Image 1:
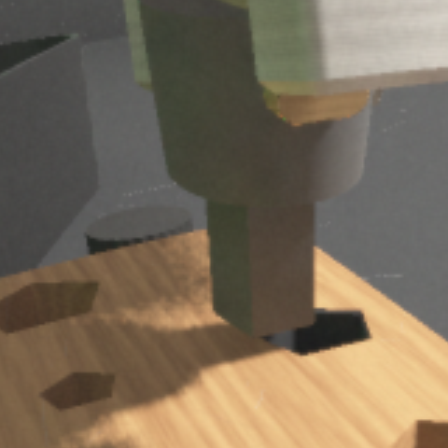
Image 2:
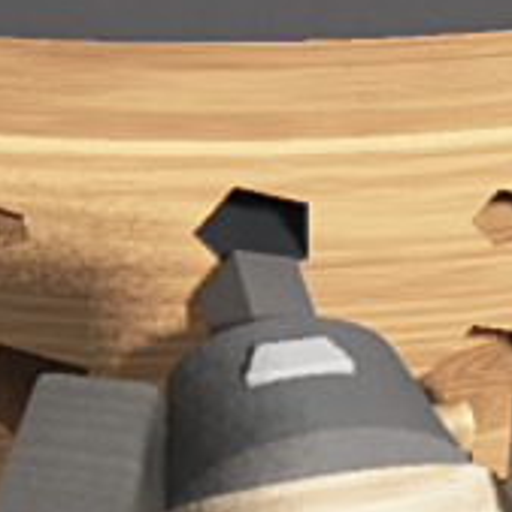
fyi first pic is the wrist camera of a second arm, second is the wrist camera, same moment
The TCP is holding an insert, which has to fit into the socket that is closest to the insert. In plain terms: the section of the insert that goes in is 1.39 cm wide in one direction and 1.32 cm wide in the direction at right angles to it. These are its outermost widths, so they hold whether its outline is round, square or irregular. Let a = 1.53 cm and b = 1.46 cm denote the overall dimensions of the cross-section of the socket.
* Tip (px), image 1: (267, 311)
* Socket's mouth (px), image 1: (316, 328)
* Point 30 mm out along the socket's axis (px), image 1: (301, 114)
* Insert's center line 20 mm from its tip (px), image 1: (263, 174)
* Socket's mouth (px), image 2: (256, 233)
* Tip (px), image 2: (252, 284)
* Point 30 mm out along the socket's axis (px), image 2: (264, 376)
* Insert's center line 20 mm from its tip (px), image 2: (280, 377)
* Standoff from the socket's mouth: 3.8 mm
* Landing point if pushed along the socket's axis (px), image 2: (252, 268)
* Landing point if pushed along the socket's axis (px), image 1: (270, 336)

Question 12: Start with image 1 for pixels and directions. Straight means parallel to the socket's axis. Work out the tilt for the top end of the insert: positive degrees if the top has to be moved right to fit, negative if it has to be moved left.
-3°

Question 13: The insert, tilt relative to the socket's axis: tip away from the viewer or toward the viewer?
Away

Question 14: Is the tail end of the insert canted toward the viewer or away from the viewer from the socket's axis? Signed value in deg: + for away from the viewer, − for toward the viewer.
-7

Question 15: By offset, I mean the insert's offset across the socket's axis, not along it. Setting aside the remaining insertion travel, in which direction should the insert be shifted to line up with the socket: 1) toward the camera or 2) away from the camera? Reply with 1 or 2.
2

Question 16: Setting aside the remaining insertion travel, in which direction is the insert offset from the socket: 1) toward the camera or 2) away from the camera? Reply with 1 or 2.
1

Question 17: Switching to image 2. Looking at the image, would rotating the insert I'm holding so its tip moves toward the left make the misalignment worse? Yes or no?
Yes

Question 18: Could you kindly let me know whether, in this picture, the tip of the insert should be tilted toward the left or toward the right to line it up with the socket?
The tip should be tilted toward the right.
